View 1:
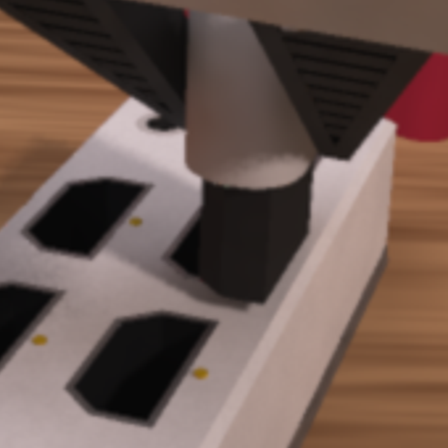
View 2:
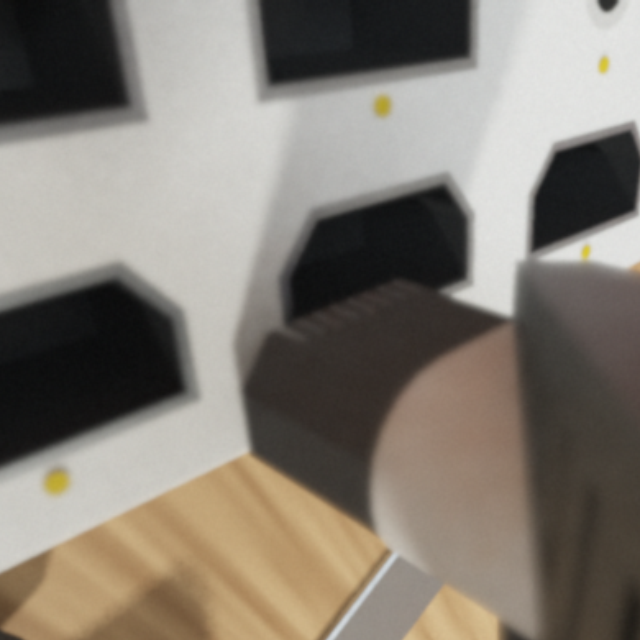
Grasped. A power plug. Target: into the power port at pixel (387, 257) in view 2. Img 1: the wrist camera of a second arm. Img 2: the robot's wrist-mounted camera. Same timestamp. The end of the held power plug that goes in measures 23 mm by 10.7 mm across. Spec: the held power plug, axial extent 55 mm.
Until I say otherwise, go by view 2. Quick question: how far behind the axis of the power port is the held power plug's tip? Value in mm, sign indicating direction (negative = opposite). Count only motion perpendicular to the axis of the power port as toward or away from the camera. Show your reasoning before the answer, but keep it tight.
View 2: tip at (340, 355), power port at (387, 257)
View 1: tip at (252, 262), power port at (223, 238)
Let g be the gap along the axis, d the offset away from view 2's camera, and s the offset downward in view 2
s ≈ 10.4 mm
In view 2 it looks -1.4 mm out along the axis: 0.72 g + 0.7 d - 0.07 s = -1.4
In view 1 it looks 4.2 mm across the axis (right is positive): 0.78 d + 0.63 s = 4.2
Solving: g = 2.0 mm, d = -3.0 mm
Final answer: -3.0
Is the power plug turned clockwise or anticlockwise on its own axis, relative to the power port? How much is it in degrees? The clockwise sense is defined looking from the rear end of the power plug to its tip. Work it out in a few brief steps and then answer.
Across its tip, its midline runs from (336, 302) to (343, 404)
Matched to the power port, that would run from (336, 302) to (343, 404)
So it's rolled about 0°
Final answer: 0 degrees
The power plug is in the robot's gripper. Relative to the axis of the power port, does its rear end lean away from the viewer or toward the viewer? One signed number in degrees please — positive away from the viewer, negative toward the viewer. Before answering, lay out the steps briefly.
If it were straight, the power plug would be seen about 45° from end-on
It's seen about 47° from end-on
Its rear end leans 47 - 45 = 2° away from the viewer, so its tip points toward the viewer
Final answer: +2
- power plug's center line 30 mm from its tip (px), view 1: (262, 66)
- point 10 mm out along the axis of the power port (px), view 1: (225, 179)
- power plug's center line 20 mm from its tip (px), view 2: (511, 431)
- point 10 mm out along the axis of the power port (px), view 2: (463, 283)
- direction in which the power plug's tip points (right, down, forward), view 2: [-0.73, -0.33, 0.60]
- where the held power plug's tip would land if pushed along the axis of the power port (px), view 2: (327, 349)
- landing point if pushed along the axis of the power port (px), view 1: (251, 273)
